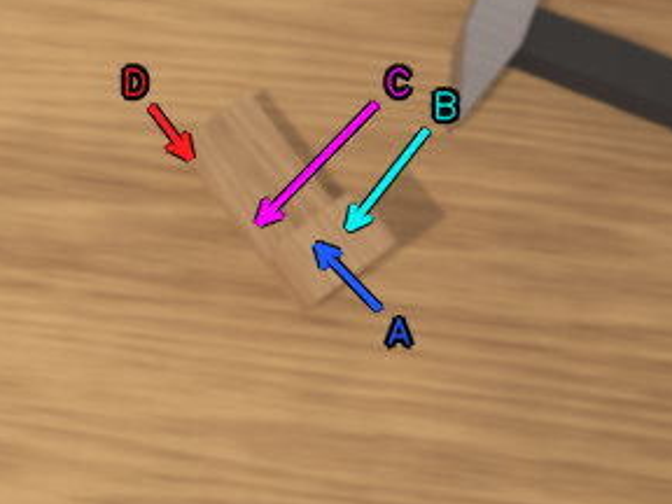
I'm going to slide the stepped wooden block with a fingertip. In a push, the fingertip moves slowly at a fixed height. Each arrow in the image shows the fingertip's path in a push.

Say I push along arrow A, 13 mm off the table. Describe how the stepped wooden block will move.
It slides along with almost no turn.
